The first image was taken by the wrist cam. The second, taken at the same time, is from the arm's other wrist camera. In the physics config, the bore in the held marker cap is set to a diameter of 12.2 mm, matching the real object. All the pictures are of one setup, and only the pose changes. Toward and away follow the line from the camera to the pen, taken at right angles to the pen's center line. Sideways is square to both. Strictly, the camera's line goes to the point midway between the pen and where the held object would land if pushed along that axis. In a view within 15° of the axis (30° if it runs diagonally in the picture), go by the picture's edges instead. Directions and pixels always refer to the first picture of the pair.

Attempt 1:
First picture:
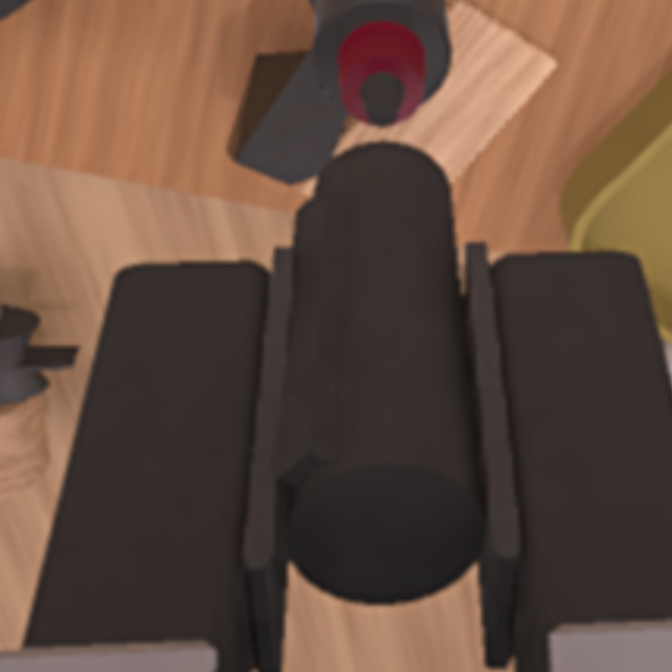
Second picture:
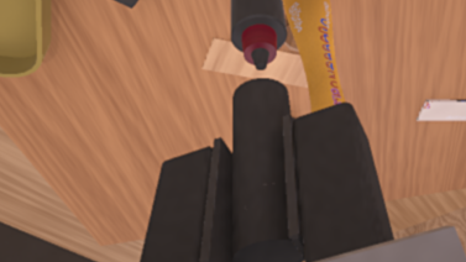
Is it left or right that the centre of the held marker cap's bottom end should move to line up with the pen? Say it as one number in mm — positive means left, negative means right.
-0.1
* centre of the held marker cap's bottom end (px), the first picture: (382, 197)
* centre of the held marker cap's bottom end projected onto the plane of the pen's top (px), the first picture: (381, 130)

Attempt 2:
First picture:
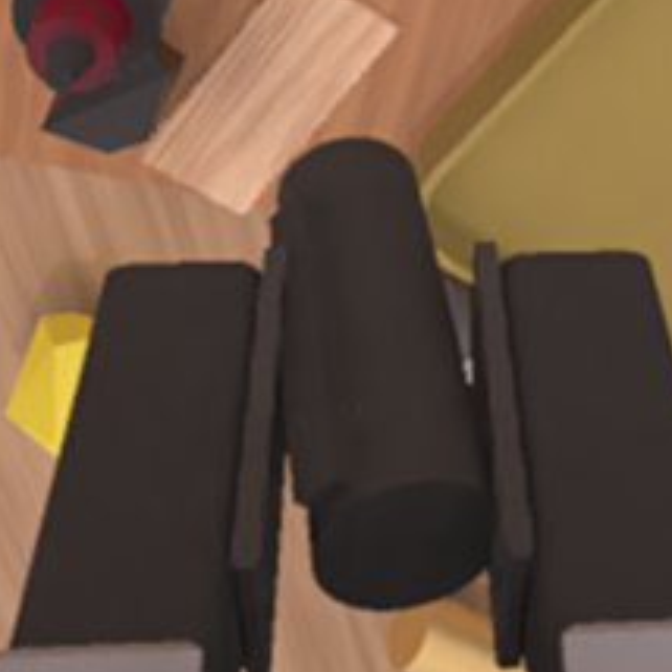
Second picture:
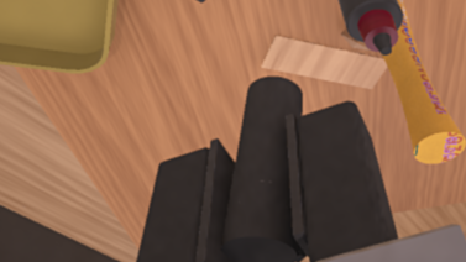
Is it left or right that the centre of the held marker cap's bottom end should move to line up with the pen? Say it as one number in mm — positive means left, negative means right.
32.2
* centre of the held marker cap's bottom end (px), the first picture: (347, 190)
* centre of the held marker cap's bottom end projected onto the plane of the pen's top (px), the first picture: (349, 136)

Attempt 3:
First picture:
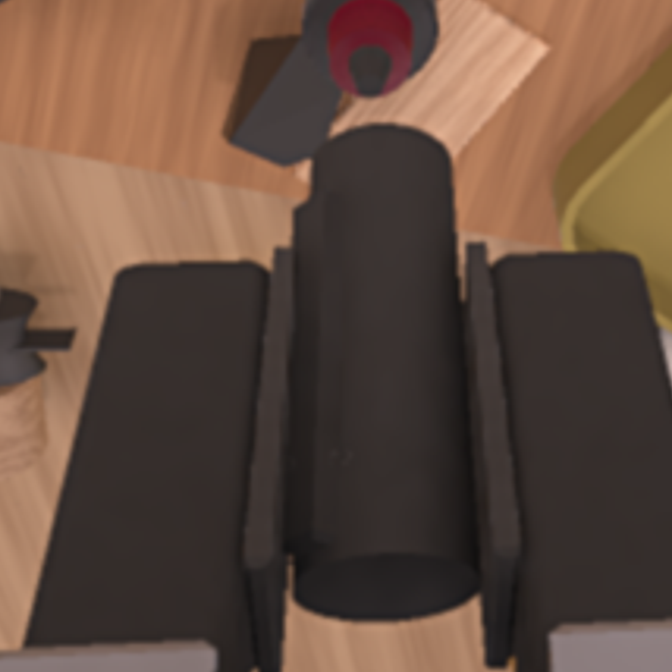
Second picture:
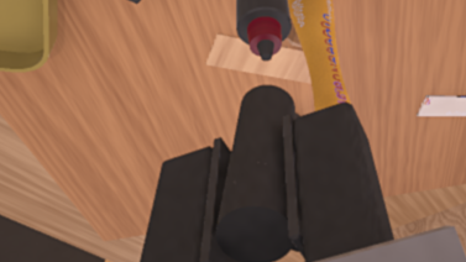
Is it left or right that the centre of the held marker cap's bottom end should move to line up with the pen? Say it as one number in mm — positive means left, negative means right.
1.2
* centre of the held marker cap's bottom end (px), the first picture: (381, 165)
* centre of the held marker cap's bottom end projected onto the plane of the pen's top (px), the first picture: (380, 77)

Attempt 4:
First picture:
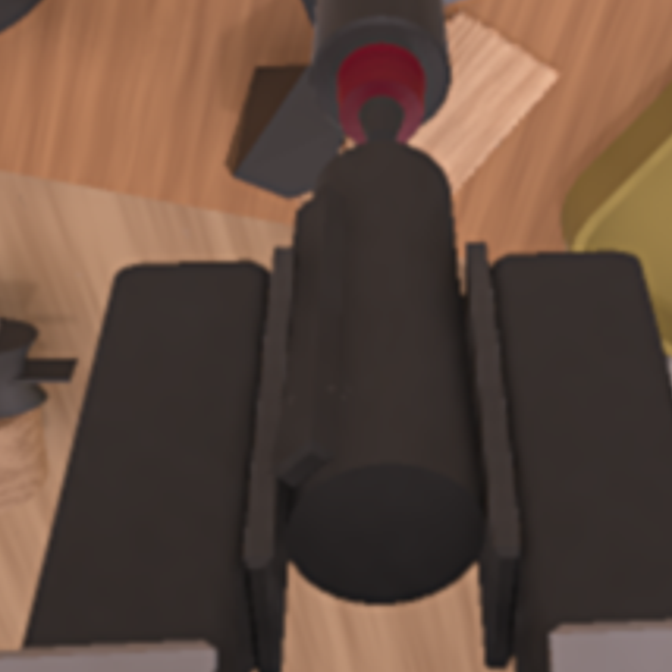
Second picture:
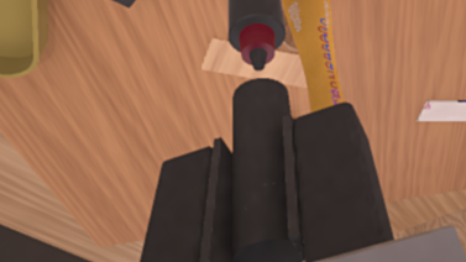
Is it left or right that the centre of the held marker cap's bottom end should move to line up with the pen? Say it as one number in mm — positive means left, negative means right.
0.0
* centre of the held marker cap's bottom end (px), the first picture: (382, 197)
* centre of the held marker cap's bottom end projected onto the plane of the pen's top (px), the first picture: (381, 140)

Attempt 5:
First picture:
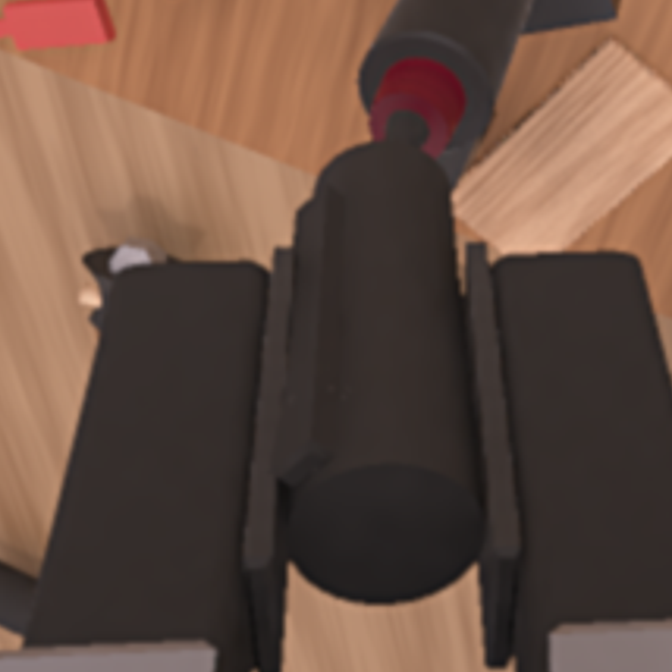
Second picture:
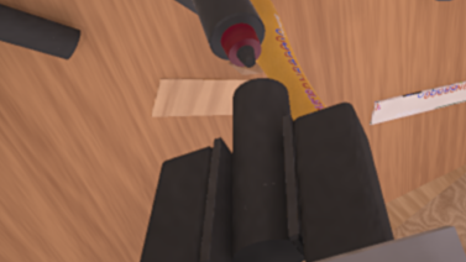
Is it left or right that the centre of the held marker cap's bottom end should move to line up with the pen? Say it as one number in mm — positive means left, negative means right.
0.6
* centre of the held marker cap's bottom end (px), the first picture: (382, 197)
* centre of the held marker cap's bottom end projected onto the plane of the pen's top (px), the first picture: (408, 139)
